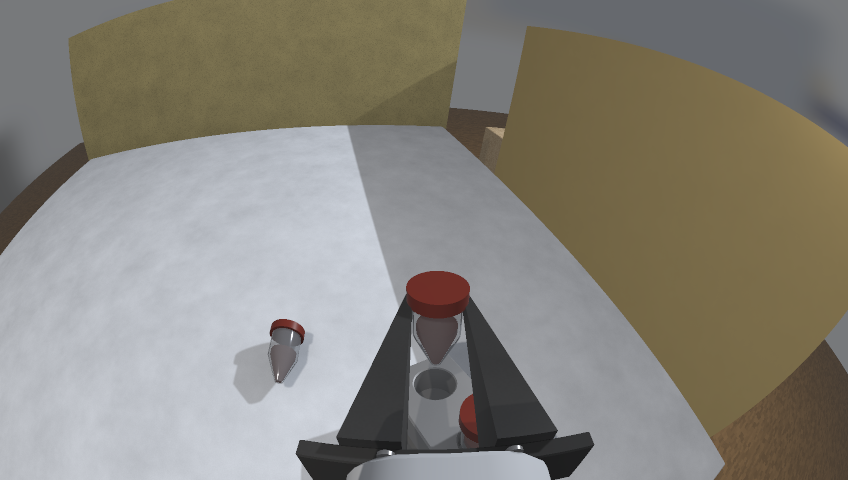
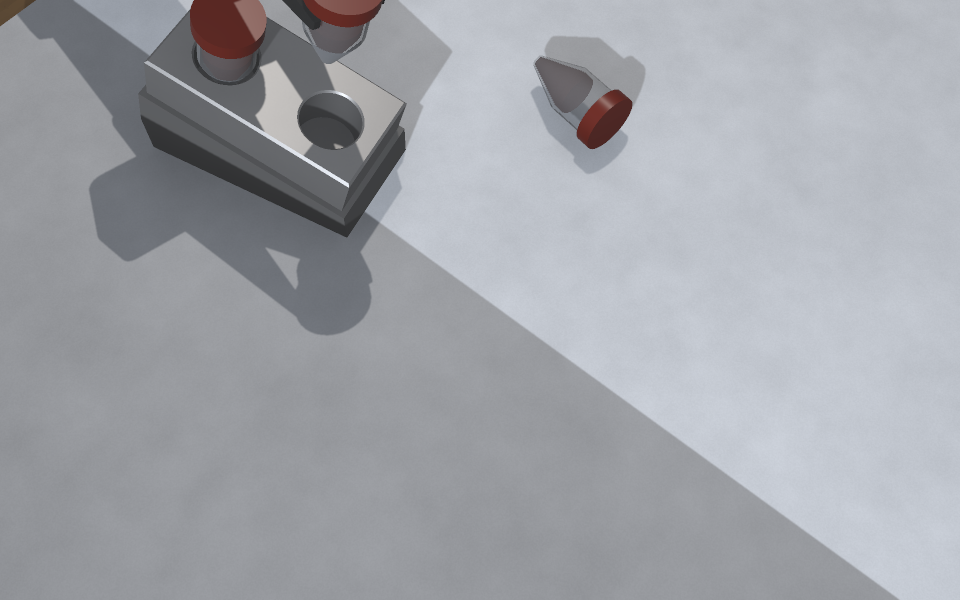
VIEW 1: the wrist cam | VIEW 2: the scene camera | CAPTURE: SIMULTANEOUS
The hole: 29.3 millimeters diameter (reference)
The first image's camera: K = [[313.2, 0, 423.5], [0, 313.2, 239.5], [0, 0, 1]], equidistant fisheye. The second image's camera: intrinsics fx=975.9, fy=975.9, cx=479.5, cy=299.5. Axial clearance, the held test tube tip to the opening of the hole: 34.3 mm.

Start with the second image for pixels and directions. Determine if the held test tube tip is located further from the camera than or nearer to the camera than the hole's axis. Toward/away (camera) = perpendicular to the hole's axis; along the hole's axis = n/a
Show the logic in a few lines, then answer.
The second image: tip at (327, 57), hole at (331, 119)
The first image: tip at (435, 361), hole at (434, 382)
Let g be the gap along the axis, d the offset away from the second image's camera, and s the offset to the right in the second image
s ≈ -7.4 mm
In the second image it looks 25.3 mm out along the axis: 0.5 g + 0.86 d + 0.01 s = 25.3
In the first image it looks 12.9 mm out along the axis: 0.64 g - 0.6 d + 0.47 s = 12.9
Solving: g = 34.5 mm, d = 9.5 mm
Answer: further

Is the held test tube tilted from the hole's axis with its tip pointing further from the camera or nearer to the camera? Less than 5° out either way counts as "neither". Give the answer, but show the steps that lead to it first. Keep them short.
Tip at (327, 57)
30 mm back along its center line: (336, 16)
If it were straight, that would be at (336, 16)
The difference has a component of 0.0 px nearer to the camera
At about 2.06 px/mm, that's 0.0 / 2.06 = 0.0 mm
Its rear end leans asin(0.0 / 30) = 0° that way
Answer: neither

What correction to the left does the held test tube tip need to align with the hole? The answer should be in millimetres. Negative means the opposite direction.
-7.4

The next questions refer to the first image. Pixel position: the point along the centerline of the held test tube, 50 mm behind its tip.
(437, 293)

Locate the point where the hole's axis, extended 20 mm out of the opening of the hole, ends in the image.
(435, 363)

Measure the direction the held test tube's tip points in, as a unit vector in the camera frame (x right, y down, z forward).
[0.00, 0.92, 0.40]

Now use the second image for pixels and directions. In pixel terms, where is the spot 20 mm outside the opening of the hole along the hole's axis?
(336, 97)

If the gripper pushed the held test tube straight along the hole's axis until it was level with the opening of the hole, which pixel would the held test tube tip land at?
(319, 98)

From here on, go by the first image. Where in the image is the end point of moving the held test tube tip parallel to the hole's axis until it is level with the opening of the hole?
(434, 396)

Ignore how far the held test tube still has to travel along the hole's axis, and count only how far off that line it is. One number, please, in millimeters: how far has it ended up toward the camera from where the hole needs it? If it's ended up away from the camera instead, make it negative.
+12.0 mm

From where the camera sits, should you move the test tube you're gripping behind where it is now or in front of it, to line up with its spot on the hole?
Behind
